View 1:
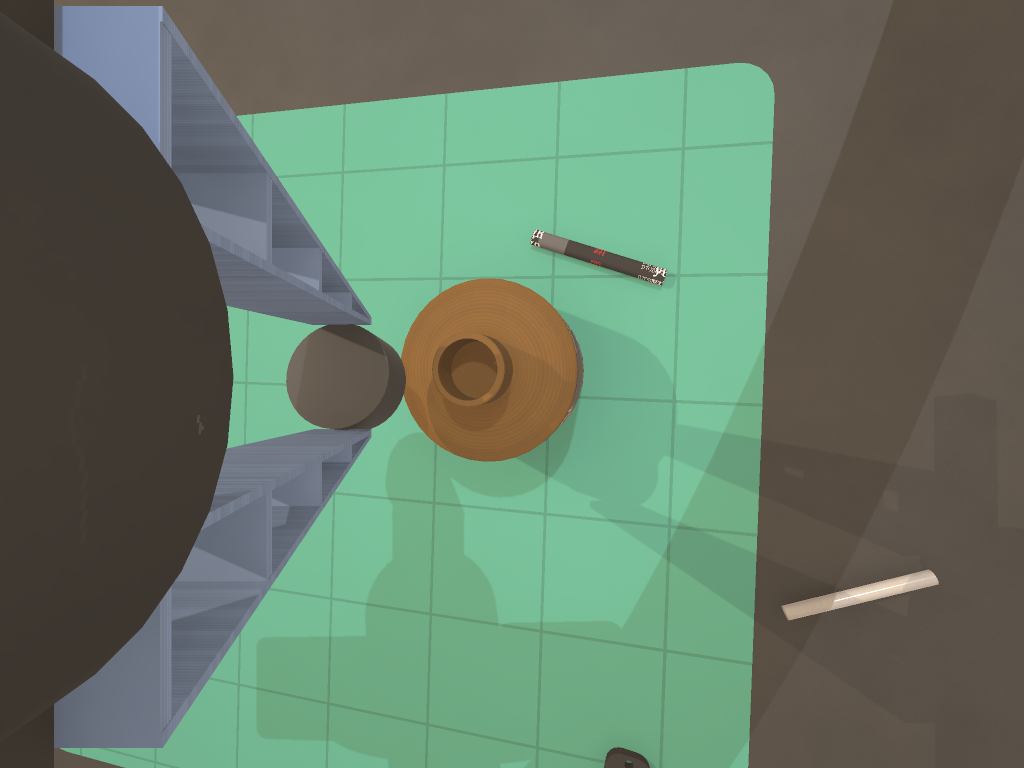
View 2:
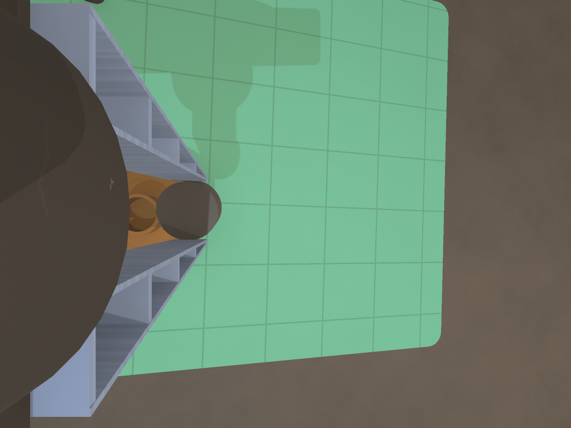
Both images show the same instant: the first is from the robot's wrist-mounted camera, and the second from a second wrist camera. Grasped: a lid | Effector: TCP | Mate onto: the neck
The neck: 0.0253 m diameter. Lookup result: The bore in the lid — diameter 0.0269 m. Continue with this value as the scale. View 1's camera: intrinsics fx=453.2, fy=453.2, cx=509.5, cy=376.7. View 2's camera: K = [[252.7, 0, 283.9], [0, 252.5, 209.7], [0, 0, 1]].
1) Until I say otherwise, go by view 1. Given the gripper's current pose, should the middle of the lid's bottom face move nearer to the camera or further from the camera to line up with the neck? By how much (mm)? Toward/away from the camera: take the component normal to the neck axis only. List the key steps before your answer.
View 1: leading end at [359, 382], neck at [467, 369]
View 2: leading end at [194, 207], neck at [137, 214]
Let g be the gap along the axis, d the offset away from view 1's camera, and s the offset downward in view 1
s ≈ 4.1 mm
In view 1 it looks 34.9 mm out along the axis: 0.31 g + 0.95 d - 0.04 s = 34.9
In view 2 it looks -28.8 mm out along the axis: 0.31 g - 0.95 d - 0.02 s = -28.8
Solving: g = 10.2 mm, d = 33.6 mm
Answer: 33.6 mm nearer
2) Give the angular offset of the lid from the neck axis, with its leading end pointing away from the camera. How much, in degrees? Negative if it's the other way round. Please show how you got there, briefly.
If it were straight, the lid would be seen about 31° from end-on
It's seen about 26° from end-on
Its back end leans 31 - 26 = 5° nearer to the camera, so its leading end points further from the camera
Answer: 5
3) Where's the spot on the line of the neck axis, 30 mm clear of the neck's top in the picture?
[432, 368]
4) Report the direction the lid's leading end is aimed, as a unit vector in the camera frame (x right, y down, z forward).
[0.11, 0.17, 0.98]
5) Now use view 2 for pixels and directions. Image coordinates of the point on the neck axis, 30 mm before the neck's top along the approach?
[115, 215]
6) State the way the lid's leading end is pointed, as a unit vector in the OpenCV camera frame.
[-0.11, -0.17, 0.98]
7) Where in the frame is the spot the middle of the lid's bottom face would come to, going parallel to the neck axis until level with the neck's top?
[196, 207]
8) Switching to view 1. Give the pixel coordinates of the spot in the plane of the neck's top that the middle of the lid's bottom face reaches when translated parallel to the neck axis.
[375, 382]
